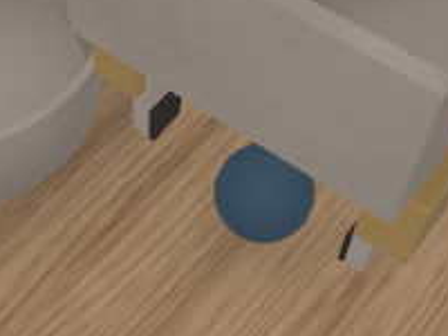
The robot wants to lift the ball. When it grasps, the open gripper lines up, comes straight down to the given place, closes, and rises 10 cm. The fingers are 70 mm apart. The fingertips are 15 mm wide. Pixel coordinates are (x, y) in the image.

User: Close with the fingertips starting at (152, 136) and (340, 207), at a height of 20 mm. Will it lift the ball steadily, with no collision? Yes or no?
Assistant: Yes
